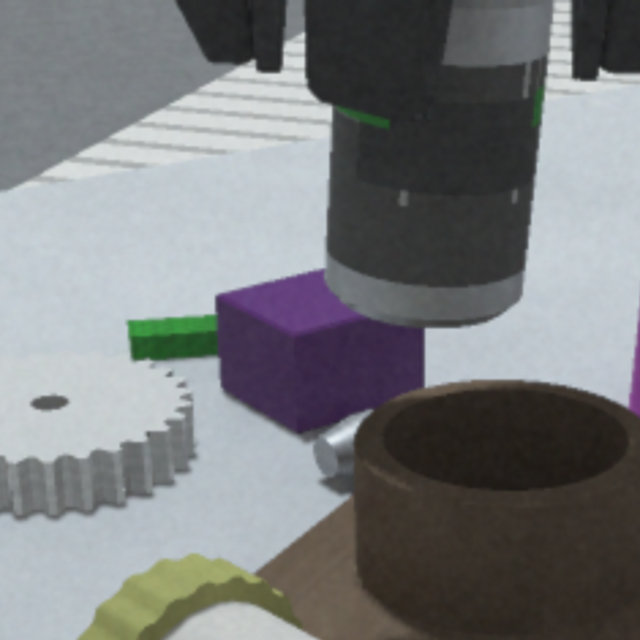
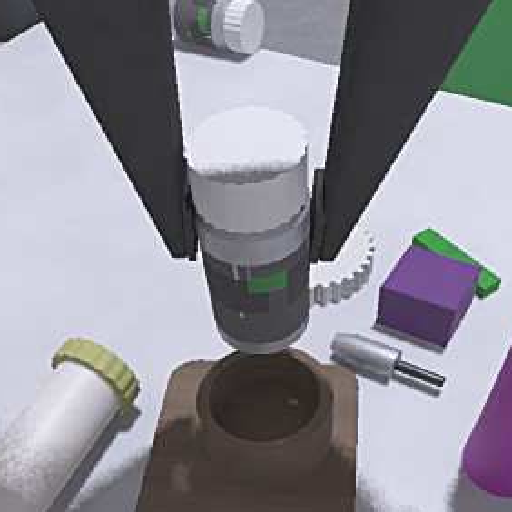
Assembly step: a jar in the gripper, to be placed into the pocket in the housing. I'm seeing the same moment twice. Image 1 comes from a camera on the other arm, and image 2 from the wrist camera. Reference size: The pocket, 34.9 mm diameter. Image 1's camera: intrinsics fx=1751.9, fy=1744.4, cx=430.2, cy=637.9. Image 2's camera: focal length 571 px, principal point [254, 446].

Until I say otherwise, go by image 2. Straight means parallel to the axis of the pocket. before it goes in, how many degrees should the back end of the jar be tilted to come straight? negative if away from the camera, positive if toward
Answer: -4°
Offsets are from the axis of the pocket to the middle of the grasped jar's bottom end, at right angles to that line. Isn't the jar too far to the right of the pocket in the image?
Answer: Yes
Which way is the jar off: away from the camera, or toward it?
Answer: away
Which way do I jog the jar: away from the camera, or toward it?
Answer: toward
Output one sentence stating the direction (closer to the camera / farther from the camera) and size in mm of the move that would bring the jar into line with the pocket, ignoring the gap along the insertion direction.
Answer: Move it 12.8 mm closer to the camera.
